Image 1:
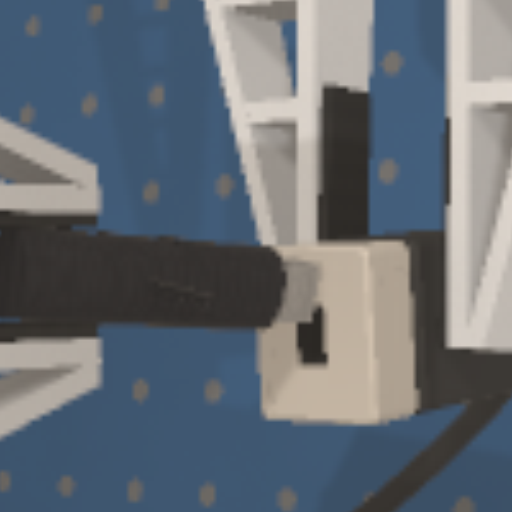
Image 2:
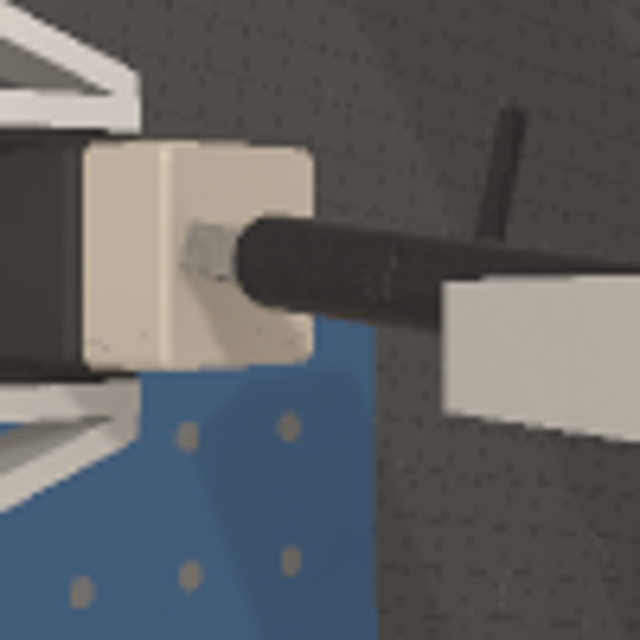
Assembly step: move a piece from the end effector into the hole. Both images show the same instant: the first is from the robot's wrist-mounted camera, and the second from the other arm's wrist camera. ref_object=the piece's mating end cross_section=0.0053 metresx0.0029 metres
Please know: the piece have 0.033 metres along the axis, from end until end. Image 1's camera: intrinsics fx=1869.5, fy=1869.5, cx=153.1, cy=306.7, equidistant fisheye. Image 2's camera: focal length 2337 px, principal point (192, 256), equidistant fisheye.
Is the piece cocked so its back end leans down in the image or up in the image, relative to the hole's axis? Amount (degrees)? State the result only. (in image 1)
up, 8.4 degrees
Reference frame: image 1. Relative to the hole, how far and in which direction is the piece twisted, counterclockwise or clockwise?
It's twisted 10.5° clockwise.
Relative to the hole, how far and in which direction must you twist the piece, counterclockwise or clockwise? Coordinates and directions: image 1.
Twist it 10.5° counterclockwise.
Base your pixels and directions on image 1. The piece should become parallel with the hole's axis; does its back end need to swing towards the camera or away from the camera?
towards
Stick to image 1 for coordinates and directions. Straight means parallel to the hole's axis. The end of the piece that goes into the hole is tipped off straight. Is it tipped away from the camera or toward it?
toward
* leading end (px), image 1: (306, 291)
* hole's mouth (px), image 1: (311, 335)
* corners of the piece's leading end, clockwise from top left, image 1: (299, 259), (321, 265), (312, 322), (290, 316)
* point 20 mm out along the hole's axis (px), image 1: (157, 361)
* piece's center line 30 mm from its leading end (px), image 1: (36, 274)
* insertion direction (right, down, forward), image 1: [0.70, -0.10, 0.71]
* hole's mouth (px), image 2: (244, 256)
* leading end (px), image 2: (212, 253)
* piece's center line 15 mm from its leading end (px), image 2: (404, 280)
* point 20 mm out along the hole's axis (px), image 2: (530, 256)
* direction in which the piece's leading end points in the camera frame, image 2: [-0.71, -0.10, 0.70]
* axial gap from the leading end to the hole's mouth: 1 mm
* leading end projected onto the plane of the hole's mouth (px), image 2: (205, 253)
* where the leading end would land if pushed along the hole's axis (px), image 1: (310, 290)
